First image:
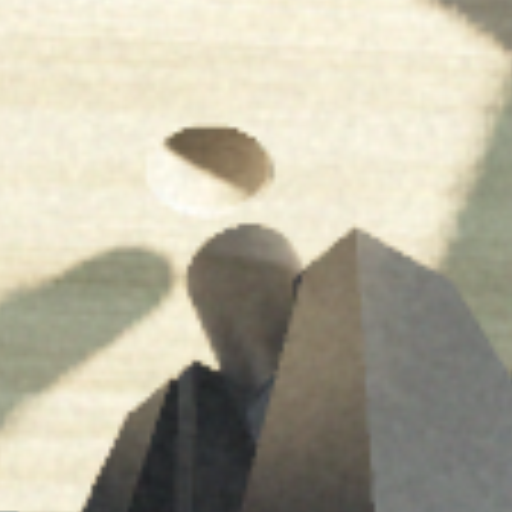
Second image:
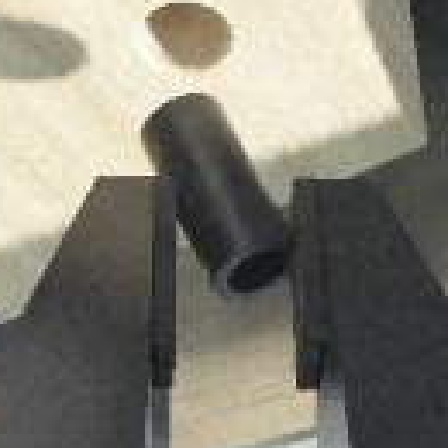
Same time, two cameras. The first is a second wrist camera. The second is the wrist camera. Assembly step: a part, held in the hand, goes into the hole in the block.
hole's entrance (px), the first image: (209, 171)
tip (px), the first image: (242, 275)
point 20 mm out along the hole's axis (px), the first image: (205, 436)
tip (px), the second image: (182, 126)
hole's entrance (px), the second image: (183, 38)
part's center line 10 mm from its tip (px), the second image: (232, 222)
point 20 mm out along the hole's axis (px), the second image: (182, 239)
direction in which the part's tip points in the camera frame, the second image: [-0.35, -0.71, 0.61]
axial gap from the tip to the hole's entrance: 6.9 mm
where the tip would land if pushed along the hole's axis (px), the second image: (182, 62)
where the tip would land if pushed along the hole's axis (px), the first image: (242, 191)

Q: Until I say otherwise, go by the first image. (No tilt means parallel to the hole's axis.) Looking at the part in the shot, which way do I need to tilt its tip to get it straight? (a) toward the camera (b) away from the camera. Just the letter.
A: a

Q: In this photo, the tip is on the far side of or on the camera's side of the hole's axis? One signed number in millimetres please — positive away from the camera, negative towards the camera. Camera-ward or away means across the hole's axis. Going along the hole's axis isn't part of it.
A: 1.6

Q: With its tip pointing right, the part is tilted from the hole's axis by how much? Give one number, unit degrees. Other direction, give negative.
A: -14

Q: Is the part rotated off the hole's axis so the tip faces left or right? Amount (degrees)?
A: 14° left

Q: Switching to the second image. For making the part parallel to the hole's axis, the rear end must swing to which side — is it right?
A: no

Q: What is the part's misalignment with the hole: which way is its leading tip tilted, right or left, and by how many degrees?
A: Left, 21 degrees
